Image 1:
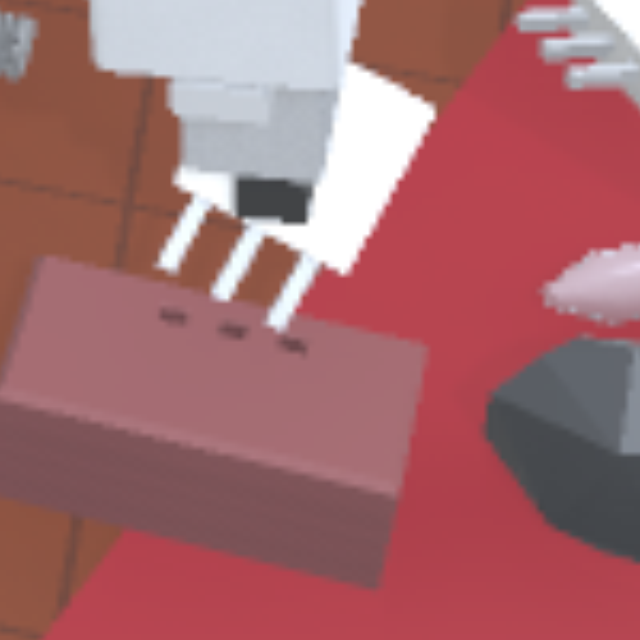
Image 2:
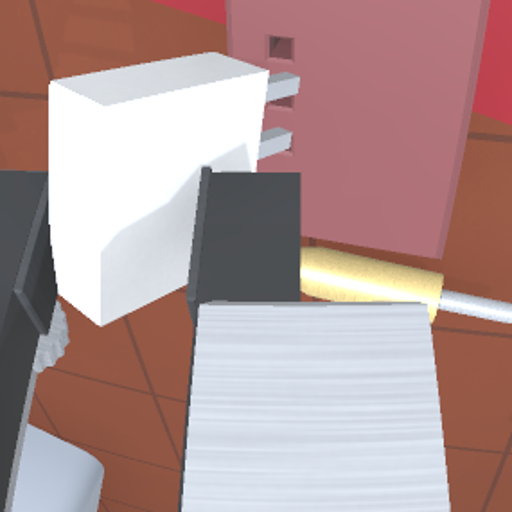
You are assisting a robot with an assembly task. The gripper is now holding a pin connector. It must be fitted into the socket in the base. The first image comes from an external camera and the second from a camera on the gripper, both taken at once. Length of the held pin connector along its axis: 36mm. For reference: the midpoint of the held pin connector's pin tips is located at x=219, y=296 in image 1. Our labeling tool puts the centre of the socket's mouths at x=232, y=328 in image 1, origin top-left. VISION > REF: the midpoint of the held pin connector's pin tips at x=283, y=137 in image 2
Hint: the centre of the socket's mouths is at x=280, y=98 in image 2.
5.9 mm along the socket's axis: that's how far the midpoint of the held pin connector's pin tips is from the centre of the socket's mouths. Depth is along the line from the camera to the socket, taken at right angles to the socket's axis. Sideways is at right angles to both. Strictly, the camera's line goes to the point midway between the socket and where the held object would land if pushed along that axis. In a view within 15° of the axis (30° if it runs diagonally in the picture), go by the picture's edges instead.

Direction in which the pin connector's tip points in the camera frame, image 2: [0.59, -0.21, 0.78]
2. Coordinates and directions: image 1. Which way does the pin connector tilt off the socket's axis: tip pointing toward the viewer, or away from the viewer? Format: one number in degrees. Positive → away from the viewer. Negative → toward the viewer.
-24.2
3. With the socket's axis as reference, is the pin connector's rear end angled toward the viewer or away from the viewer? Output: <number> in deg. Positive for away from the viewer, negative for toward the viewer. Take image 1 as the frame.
24.2
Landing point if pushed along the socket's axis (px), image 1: x=212, y=332
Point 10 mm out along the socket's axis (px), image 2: x=260, y=137
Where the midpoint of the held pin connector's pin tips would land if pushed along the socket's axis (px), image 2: x=294, y=114
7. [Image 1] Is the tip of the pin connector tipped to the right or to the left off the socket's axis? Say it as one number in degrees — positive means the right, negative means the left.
-17.0
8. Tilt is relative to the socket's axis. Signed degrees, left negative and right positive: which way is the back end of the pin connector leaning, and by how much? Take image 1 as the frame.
+17.0°
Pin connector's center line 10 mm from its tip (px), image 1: x=255, y=231
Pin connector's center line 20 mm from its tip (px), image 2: x=179, y=172
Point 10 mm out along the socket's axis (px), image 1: x=244, y=266
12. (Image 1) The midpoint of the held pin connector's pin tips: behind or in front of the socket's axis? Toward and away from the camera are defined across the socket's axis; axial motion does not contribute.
In front
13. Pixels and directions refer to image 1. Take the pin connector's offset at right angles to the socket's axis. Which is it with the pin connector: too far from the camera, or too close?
Too close to the camera, 2 mm.
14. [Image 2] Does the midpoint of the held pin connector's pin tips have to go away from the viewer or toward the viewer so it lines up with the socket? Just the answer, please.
Toward
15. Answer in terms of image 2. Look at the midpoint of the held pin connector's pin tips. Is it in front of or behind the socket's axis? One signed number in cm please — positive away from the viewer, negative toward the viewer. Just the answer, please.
0.1
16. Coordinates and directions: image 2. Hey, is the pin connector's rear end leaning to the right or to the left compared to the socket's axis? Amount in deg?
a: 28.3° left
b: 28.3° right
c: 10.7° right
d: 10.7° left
a
